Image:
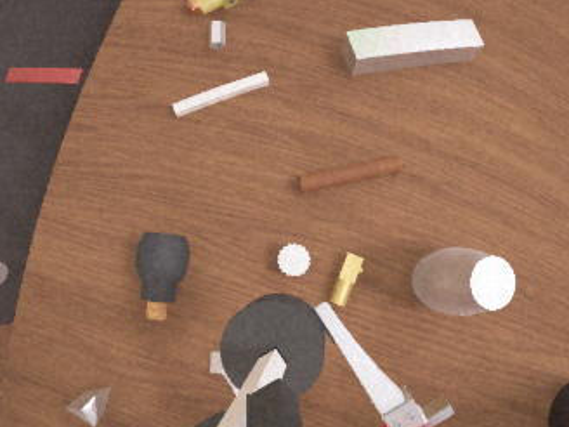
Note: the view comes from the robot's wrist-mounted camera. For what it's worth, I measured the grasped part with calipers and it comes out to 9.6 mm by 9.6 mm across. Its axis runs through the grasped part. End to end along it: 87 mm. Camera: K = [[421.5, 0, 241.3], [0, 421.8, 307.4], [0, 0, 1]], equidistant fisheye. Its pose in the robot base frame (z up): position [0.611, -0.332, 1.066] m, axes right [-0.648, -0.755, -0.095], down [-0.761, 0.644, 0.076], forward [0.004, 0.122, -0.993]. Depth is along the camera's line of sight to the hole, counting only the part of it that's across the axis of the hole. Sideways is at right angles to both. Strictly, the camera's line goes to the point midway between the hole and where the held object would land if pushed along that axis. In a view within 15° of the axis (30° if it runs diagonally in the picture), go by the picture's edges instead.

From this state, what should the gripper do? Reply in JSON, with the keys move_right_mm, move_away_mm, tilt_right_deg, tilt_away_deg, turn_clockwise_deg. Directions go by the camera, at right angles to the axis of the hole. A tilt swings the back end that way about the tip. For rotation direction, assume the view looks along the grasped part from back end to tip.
{"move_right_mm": 0.0, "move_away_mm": 0.0, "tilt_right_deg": 0, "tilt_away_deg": 0, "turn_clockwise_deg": 0}
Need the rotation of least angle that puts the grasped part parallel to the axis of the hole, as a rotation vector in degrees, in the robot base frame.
[0, 0, 0]
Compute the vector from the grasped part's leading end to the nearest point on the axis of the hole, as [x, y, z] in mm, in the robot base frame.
[0.0, 0.0, 0.0]
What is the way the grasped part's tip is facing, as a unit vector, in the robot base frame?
[-0.01, -0.13, -0.99]
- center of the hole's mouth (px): (273, 360)
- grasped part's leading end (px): (272, 362)
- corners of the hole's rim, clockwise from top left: (258, 357), (276, 346), (288, 363), (270, 374)
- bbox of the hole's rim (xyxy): [258, 346, 288, 374]
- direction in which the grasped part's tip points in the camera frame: [0.20, -0.16, 0.97]
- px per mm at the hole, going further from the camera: 2.0
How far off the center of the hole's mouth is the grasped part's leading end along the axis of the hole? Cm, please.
Hard to tell at this size: roughly 0.00 to 0.90 cm. A closer look would help.
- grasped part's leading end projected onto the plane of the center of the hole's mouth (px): (273, 360)
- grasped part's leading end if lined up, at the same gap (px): (272, 362)
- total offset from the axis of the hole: 0.00 cm
